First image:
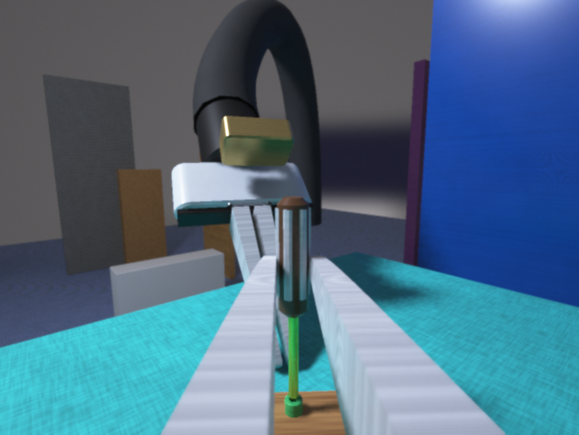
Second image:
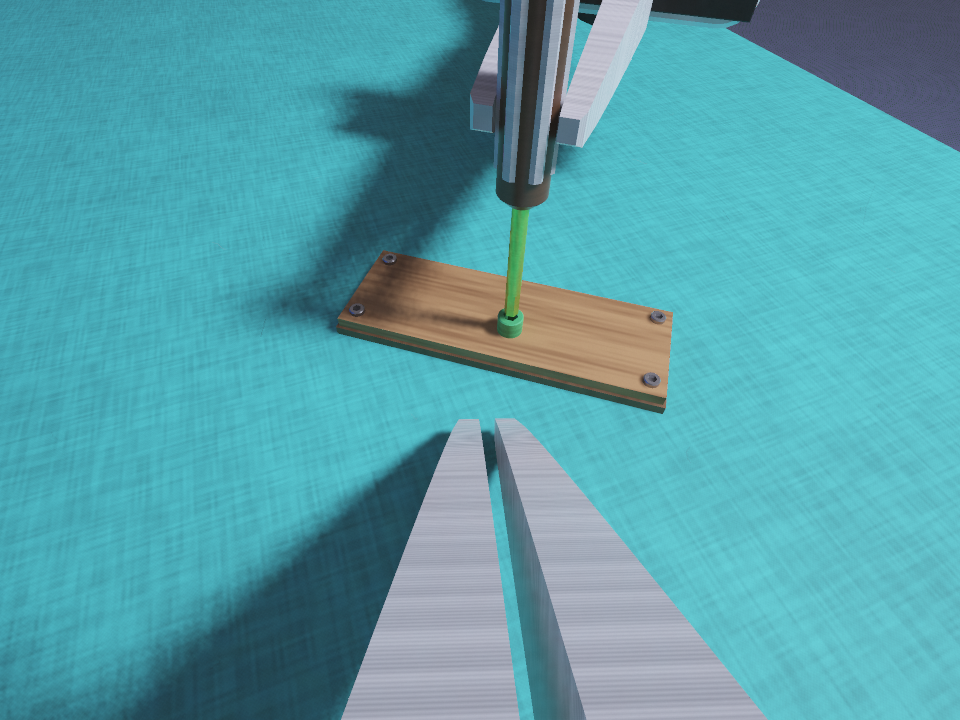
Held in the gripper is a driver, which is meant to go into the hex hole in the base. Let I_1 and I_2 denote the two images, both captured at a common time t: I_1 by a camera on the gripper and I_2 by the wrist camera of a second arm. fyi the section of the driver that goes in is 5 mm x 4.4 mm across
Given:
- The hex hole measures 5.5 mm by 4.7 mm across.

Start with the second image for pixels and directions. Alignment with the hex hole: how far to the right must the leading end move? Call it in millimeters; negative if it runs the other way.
0
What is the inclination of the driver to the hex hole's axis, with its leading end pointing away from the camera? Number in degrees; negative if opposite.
0
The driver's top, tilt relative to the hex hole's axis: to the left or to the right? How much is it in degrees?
0 degrees
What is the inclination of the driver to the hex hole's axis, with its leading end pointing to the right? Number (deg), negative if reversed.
0
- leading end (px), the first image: (293, 396)
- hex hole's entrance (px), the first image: (293, 398)
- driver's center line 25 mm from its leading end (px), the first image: (293, 351)
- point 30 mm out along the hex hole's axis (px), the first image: (293, 344)
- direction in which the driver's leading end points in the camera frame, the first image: [0.01, 0.99, 0.16]
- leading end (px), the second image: (511, 312)
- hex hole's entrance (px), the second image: (510, 315)
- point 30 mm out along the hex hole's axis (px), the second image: (517, 247)
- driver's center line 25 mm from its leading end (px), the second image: (516, 256)
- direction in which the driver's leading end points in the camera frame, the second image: [-0.02, 0.63, 0.78]
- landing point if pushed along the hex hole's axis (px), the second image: (510, 315)
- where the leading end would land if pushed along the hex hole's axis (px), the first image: (293, 398)
